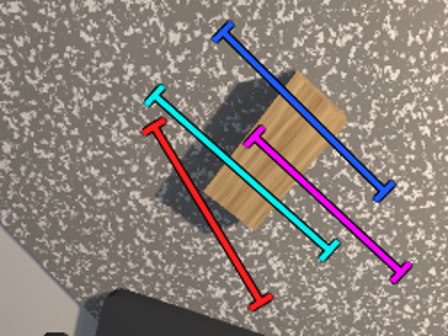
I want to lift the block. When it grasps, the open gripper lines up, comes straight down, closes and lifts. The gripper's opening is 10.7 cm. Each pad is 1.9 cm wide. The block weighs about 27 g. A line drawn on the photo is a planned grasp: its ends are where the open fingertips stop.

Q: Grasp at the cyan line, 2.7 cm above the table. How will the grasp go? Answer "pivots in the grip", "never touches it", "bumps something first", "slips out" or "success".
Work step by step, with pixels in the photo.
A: Open fingertips: (154, 95) and (329, 250)
Way in: clear.
Between the pads: nothing. They close 0.7 cm short of it.
Answer: never touches it
